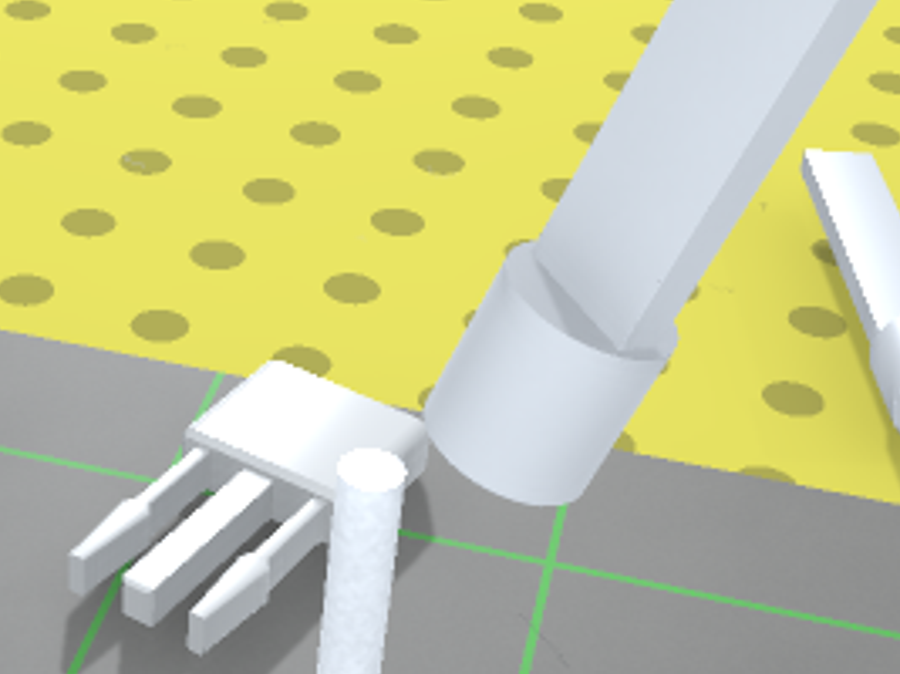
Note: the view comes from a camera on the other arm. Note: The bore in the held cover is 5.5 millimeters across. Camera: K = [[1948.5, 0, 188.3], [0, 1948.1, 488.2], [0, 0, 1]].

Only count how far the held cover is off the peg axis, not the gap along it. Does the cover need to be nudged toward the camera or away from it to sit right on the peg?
Toward it

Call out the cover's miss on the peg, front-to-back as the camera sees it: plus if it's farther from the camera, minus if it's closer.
+2.1 mm

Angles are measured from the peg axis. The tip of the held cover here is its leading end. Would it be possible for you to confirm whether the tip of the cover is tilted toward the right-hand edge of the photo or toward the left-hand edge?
It is tilted toward the left-hand edge.
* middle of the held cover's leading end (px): (503, 447)
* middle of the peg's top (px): (371, 469)
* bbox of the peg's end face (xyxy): [337, 449, 405, 490]
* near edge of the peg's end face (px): (367, 490)
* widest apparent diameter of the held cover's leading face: 181 px
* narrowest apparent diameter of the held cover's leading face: 92 px
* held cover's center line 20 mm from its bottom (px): (634, 228)
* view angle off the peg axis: 53°
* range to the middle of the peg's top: 14.5 cm
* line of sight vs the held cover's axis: 59°
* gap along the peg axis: 2.2 mm
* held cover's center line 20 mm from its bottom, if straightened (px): (543, 210)
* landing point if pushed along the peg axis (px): (499, 470)
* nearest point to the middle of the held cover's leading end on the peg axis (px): (374, 446)
